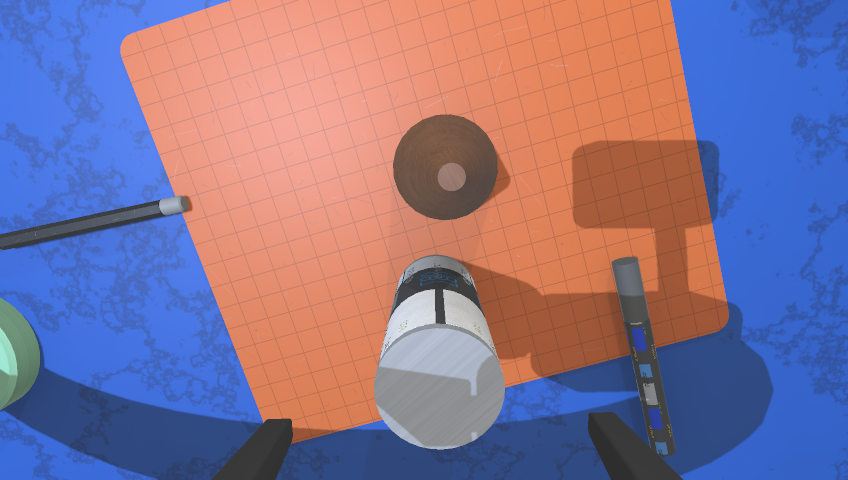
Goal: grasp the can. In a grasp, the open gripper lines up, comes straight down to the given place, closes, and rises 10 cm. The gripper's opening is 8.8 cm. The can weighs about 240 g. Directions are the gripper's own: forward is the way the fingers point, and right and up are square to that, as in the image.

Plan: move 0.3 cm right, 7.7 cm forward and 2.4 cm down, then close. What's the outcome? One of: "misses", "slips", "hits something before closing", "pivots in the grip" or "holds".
holds

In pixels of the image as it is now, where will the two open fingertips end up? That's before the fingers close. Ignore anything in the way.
(350, 380) and (540, 376)

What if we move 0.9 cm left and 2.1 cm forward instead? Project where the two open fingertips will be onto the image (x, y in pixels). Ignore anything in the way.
(283, 393) and (541, 387)

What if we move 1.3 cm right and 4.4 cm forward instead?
(357, 362) and (584, 357)

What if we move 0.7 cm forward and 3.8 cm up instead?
(289, 299) and (586, 291)

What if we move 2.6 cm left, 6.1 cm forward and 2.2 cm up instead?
(267, 296) and (478, 291)

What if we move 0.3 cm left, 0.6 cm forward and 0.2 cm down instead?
(290, 424) and (573, 418)

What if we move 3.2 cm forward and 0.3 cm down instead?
(318, 384) and (559, 379)
